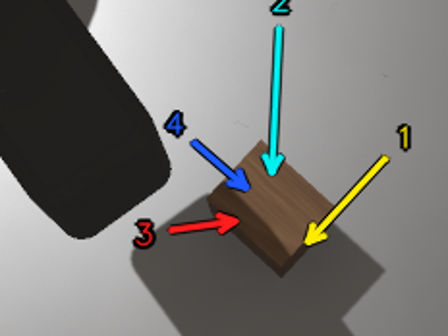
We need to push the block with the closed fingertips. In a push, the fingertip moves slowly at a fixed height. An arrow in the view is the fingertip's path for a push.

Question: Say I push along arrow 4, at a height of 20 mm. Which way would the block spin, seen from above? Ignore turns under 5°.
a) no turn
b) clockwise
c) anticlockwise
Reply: a
